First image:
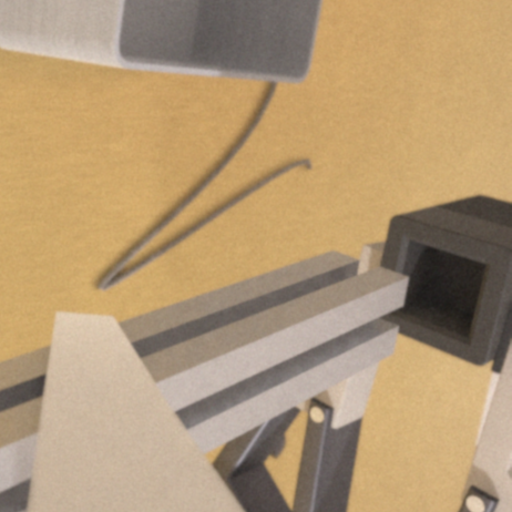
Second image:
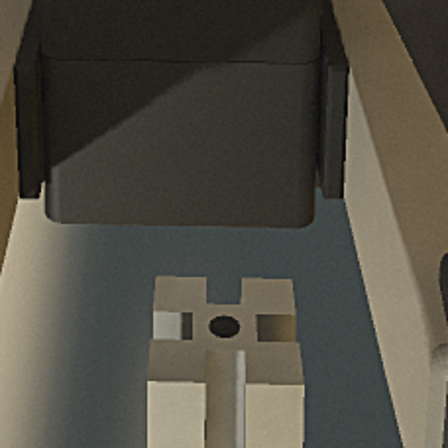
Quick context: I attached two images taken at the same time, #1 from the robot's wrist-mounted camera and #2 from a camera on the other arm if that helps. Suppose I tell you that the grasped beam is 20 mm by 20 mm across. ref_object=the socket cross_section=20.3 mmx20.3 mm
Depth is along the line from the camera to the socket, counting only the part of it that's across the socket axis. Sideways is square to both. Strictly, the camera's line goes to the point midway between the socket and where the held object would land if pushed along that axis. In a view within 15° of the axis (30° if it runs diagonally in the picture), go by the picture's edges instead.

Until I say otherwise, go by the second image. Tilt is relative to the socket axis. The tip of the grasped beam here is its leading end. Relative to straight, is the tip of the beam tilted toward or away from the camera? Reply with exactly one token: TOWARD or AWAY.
AWAY
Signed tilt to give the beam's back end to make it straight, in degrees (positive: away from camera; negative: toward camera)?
+2°
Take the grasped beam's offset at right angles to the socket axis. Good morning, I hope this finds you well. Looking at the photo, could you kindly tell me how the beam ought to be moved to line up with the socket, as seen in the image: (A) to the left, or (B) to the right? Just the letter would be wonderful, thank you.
A
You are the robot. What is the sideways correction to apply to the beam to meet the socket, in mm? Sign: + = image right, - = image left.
-5.8 mm
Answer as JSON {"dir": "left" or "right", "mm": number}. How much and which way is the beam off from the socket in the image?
{"dir": "right", "mm": 5.8}
